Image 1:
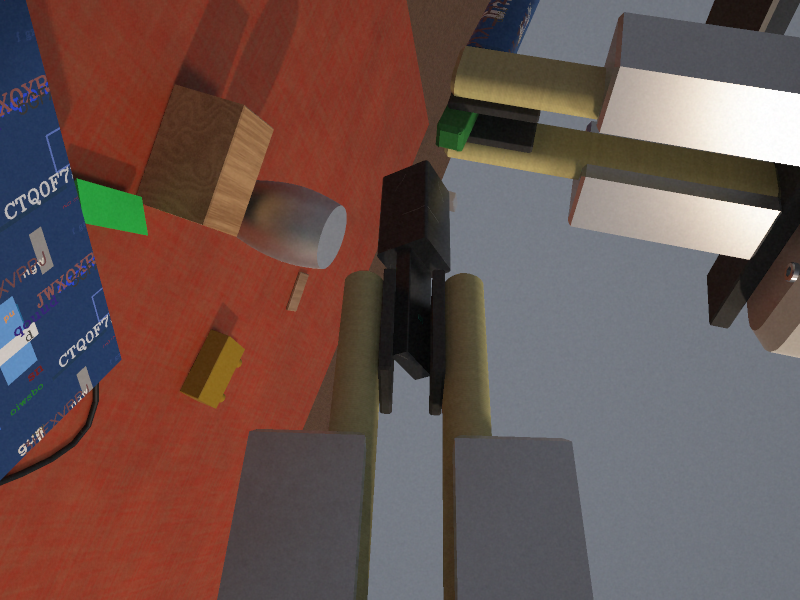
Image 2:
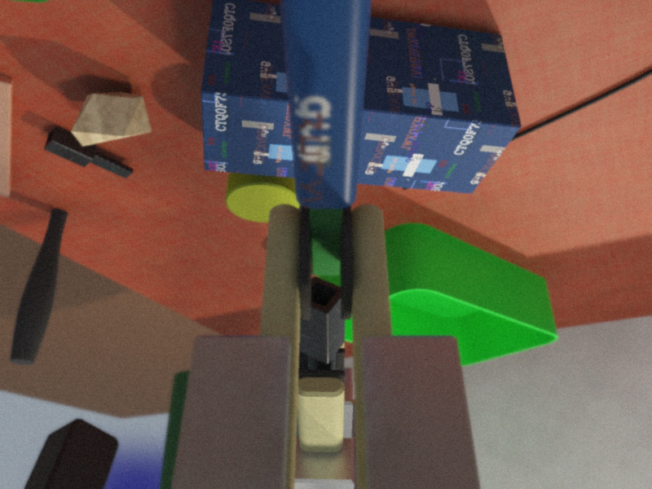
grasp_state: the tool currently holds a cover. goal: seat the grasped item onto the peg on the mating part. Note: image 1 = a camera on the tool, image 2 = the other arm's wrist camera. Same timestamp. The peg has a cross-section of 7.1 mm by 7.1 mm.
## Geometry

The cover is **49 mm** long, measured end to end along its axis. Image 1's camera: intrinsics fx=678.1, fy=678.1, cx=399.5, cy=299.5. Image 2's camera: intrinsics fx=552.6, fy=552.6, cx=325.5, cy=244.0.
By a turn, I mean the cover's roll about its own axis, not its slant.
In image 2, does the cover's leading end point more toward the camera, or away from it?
toward

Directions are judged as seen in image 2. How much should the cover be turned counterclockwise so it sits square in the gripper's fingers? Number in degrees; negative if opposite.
+29
